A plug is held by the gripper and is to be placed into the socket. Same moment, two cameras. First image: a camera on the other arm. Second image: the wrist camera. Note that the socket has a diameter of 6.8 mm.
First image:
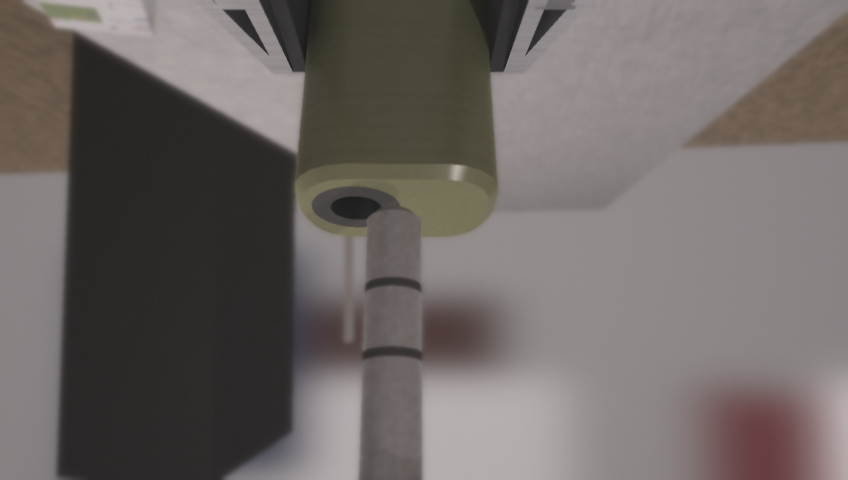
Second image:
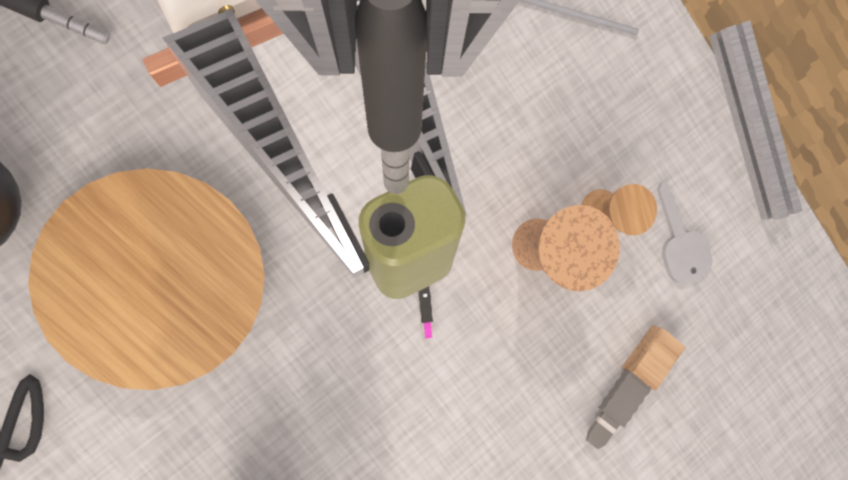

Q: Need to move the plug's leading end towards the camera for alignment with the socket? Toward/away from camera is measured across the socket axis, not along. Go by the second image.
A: Yes
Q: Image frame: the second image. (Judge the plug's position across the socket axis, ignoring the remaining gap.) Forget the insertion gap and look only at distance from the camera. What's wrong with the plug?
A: Too far from the camera.
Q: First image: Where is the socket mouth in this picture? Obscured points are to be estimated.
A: (356, 208)
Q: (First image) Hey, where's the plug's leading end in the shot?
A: (394, 214)
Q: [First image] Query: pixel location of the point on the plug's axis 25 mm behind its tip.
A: (391, 437)
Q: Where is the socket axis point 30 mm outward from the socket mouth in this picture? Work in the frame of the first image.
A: (346, 447)
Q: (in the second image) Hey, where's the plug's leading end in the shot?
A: (396, 183)
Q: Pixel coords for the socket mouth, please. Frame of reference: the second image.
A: (392, 224)
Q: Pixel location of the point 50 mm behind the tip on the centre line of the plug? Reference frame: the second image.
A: (392, 73)
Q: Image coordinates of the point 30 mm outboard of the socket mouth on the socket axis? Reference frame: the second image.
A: (389, 178)
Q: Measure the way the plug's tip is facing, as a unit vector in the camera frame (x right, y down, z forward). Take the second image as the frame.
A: [-0.02, 0.30, 0.95]
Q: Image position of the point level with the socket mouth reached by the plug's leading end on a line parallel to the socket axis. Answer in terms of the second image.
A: (396, 190)
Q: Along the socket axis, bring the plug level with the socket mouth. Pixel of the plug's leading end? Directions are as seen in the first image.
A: (394, 179)
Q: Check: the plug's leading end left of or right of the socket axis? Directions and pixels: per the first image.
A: Right
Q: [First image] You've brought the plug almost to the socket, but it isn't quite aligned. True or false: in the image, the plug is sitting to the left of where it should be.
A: False
